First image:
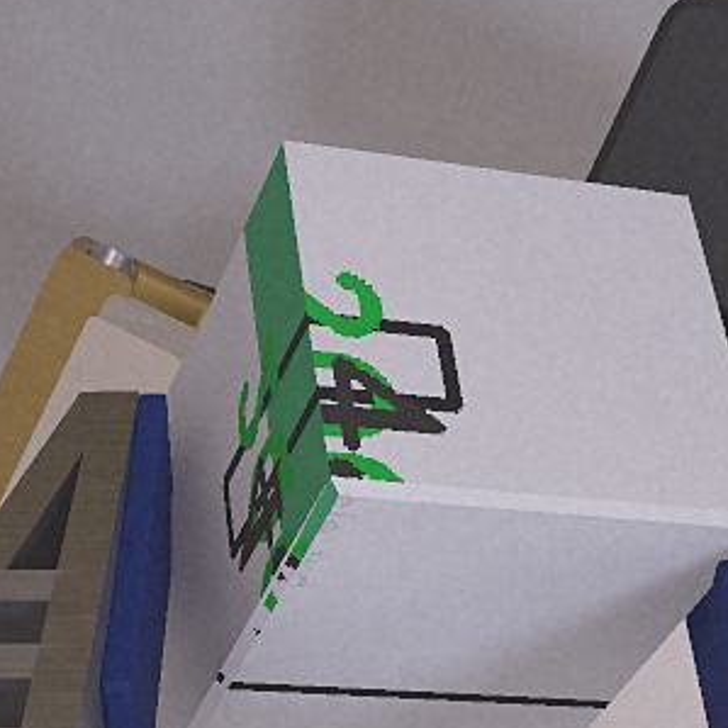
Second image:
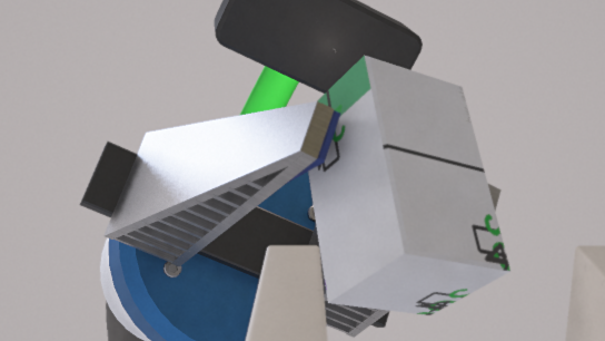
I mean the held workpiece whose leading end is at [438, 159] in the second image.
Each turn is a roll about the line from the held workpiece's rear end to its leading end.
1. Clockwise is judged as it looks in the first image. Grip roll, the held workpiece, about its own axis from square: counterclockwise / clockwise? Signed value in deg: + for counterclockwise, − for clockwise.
-19
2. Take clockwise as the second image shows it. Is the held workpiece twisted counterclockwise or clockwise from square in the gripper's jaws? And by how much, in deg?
19 deg counterclockwise
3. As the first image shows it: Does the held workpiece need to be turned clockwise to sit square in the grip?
no
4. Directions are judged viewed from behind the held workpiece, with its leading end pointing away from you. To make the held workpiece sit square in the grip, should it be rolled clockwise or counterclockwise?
counterclockwise
